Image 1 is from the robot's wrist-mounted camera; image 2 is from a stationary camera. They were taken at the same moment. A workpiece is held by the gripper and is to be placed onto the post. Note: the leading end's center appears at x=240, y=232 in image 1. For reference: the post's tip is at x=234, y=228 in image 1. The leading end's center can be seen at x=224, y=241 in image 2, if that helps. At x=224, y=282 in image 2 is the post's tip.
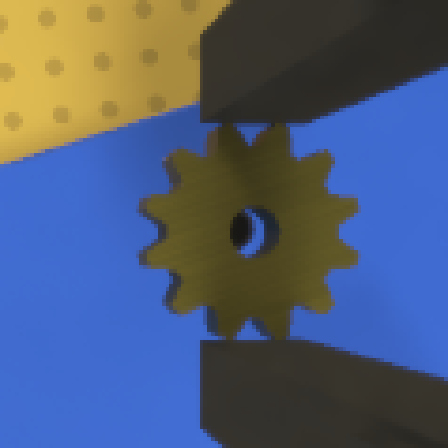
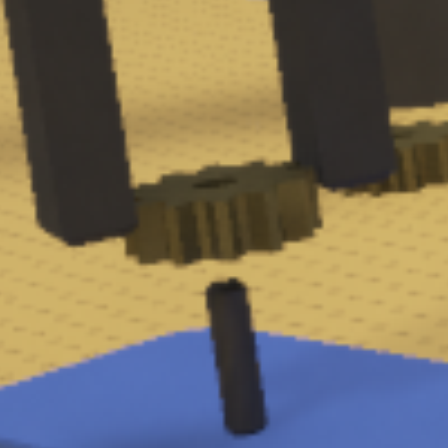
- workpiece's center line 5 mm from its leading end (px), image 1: x=248, y=232
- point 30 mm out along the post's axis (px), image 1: x=287, y=223
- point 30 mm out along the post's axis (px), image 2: x=195, y=88
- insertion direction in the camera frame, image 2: [0.15, 0.99, 0.06]
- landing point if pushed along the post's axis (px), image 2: x=230, y=282
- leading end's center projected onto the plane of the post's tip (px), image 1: x=231, y=233
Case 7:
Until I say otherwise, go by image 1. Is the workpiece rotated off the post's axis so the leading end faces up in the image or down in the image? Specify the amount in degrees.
0°
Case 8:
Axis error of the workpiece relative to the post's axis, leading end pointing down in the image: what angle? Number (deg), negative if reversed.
0
